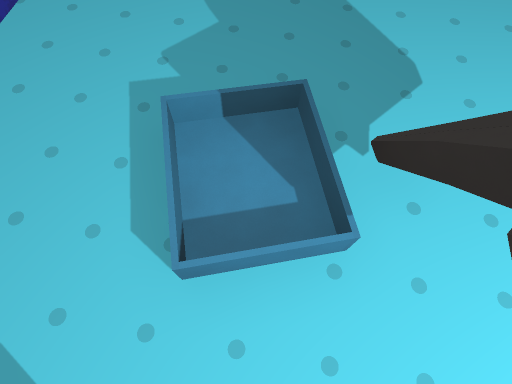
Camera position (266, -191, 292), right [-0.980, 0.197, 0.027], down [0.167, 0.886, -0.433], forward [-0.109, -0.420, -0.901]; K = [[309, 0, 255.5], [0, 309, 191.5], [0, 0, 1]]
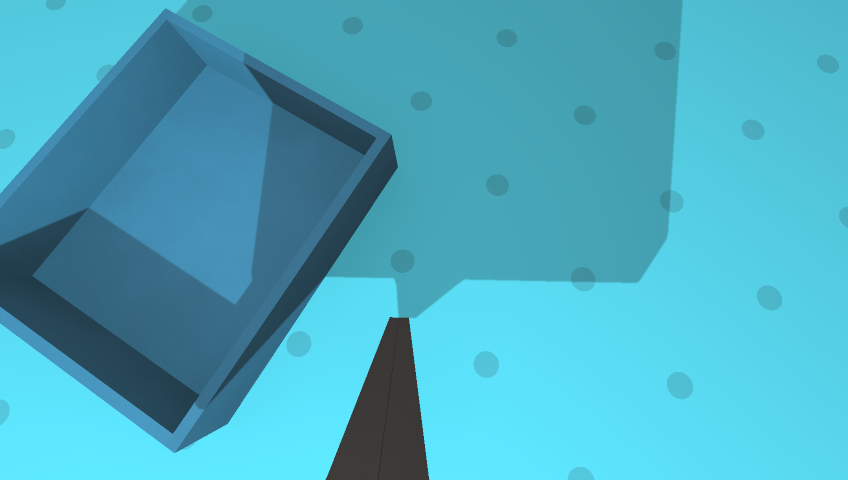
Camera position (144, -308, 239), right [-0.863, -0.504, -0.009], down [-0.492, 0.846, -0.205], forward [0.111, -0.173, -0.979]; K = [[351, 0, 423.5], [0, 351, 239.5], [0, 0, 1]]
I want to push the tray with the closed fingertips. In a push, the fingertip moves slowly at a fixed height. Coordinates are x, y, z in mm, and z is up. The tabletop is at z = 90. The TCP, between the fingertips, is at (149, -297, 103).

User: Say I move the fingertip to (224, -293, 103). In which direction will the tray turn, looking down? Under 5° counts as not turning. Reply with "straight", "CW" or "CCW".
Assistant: straight

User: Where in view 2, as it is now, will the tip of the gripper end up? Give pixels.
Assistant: (235, 241)
